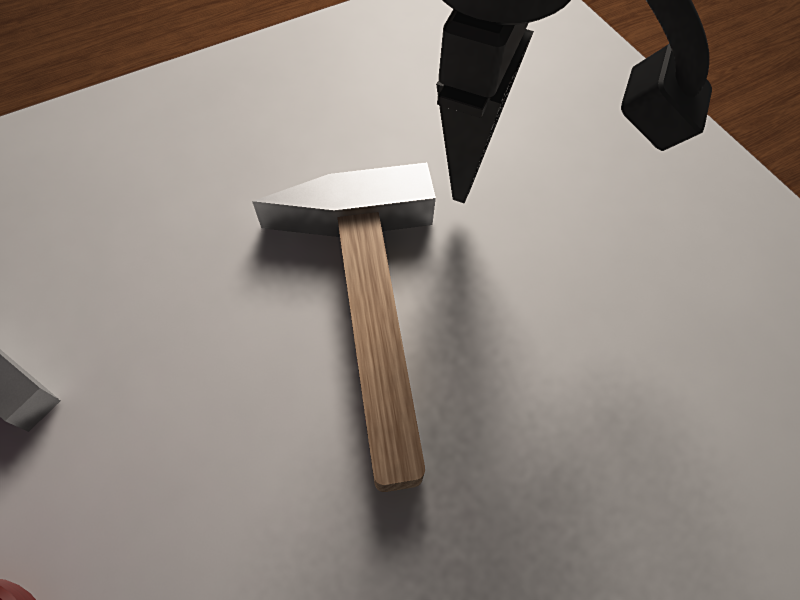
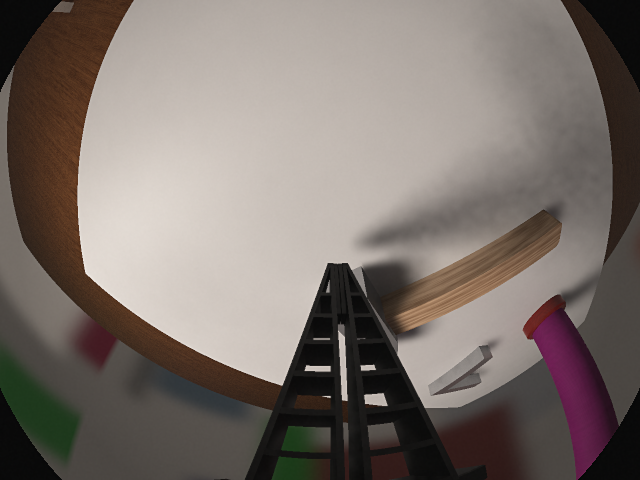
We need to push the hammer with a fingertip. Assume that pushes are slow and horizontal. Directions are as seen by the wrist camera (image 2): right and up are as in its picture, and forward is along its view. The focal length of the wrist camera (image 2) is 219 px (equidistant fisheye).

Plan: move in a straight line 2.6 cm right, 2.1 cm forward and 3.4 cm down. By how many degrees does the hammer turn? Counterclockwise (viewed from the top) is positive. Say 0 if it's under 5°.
0
